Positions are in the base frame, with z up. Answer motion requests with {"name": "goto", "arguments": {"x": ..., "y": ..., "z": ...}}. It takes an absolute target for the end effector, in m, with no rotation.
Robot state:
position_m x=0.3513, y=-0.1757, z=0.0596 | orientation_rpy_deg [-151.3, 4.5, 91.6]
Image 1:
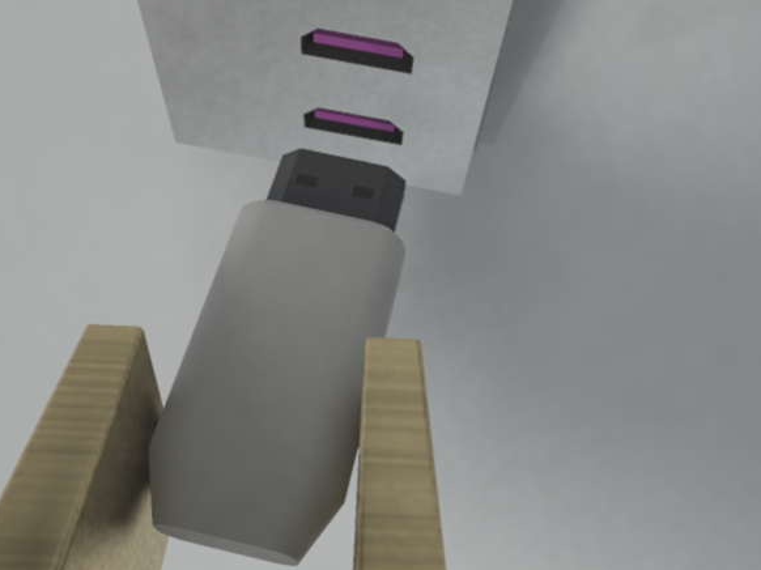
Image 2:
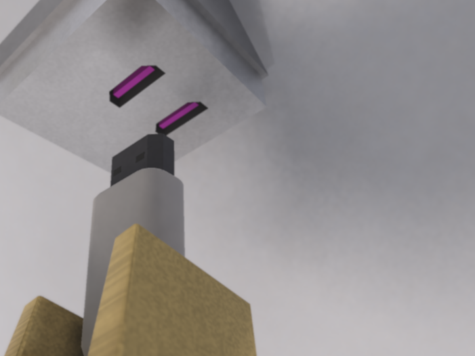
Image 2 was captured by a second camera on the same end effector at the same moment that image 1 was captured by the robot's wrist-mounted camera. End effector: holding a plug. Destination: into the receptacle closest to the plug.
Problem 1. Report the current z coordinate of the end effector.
0.0596
